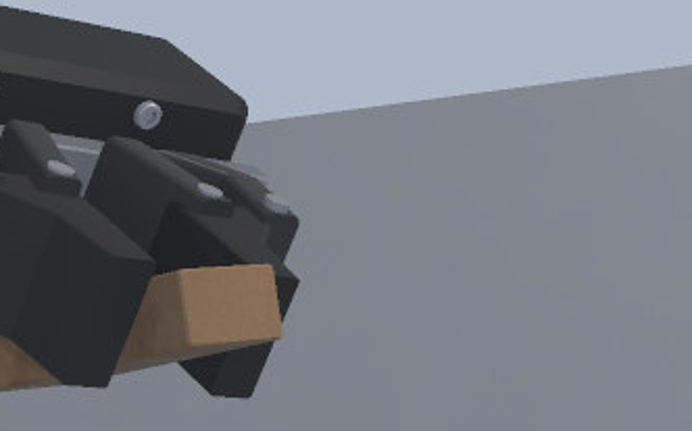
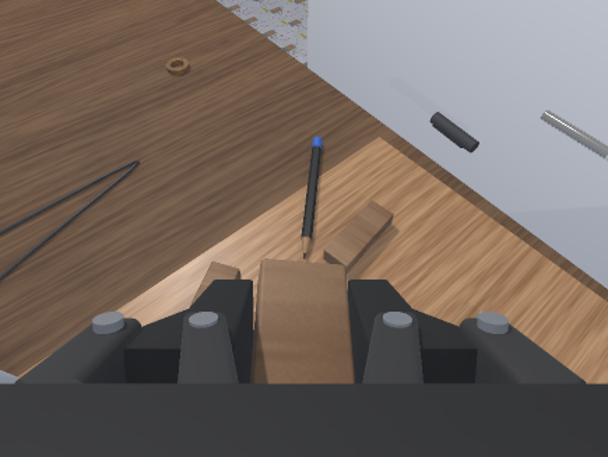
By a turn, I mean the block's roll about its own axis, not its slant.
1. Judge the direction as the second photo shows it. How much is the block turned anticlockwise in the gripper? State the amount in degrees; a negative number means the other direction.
-8
